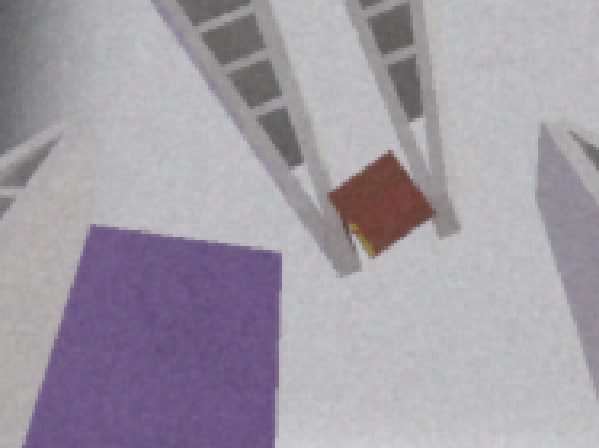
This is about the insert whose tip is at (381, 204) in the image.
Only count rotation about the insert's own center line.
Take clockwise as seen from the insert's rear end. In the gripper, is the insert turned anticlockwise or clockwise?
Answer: clockwise
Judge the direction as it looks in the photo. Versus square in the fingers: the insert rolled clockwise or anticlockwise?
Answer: anticlockwise
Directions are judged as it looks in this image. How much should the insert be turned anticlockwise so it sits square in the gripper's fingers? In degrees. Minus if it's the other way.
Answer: -14
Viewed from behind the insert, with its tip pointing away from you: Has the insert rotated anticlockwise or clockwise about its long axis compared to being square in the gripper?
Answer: clockwise
